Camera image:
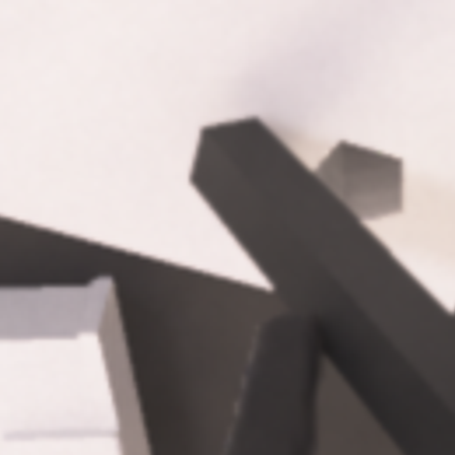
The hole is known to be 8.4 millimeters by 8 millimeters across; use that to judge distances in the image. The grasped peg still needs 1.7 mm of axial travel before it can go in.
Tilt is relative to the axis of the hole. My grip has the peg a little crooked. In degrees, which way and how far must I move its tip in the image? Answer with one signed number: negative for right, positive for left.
-23°
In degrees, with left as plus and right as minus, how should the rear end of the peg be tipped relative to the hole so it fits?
+23°
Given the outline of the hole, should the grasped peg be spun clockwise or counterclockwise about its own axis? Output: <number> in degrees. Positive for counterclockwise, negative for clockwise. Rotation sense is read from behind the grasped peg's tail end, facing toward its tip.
-18
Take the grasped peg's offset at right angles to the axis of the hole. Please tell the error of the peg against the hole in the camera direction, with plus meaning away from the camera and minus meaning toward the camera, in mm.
-2.6 mm
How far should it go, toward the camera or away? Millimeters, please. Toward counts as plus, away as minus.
-2.6 mm
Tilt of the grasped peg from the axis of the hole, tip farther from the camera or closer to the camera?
farther
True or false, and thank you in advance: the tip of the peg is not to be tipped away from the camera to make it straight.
True
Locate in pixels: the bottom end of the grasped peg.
[231, 157]
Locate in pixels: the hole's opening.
[358, 184]
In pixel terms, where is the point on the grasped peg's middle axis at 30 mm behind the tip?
[392, 339]
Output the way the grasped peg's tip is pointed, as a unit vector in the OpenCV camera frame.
[-0.43, -0.31, 0.85]
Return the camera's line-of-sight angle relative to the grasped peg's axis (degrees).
29°
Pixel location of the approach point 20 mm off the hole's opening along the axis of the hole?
[347, 364]
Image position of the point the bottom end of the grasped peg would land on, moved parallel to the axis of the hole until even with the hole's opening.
[234, 144]
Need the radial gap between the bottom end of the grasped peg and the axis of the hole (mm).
10.3 mm
